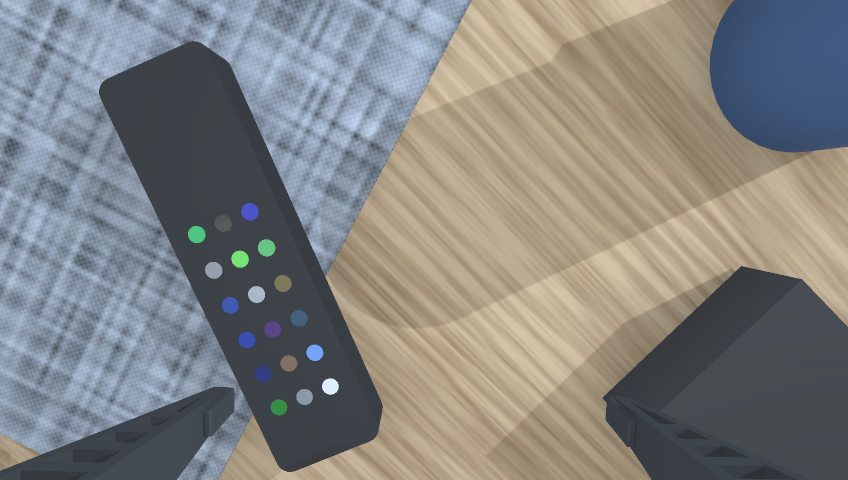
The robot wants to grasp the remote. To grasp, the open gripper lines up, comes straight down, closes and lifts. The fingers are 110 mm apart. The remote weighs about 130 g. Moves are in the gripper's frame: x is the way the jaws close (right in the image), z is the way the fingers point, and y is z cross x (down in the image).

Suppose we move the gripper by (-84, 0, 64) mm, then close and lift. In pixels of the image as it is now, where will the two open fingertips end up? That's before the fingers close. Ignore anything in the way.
(111, 325) and (356, 331)

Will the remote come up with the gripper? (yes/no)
yes

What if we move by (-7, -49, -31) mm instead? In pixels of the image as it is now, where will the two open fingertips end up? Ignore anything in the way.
(131, 247) and (653, 260)

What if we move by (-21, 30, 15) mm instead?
(195, 460) and (519, 468)
